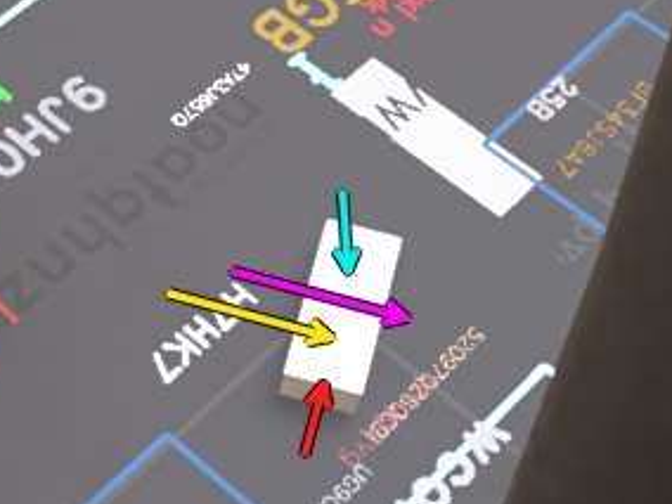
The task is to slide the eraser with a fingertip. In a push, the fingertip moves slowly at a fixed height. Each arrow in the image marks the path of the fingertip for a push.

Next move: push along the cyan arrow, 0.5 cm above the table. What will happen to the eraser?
It slides along with almost no turn.
